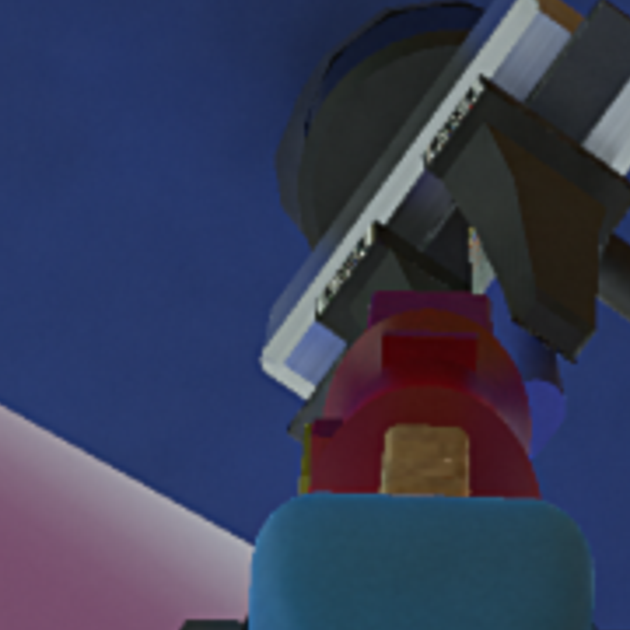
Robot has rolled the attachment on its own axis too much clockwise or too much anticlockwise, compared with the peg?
anticlockwise

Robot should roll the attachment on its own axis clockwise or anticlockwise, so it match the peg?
clockwise

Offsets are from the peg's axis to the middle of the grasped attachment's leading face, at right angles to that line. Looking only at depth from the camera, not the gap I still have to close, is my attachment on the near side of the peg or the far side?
It's on the near side.

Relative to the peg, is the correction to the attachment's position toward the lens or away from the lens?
Away from the lens

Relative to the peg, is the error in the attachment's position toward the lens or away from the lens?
Toward the lens

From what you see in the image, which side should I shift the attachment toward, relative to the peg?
The right

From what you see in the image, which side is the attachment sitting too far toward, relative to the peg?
The left
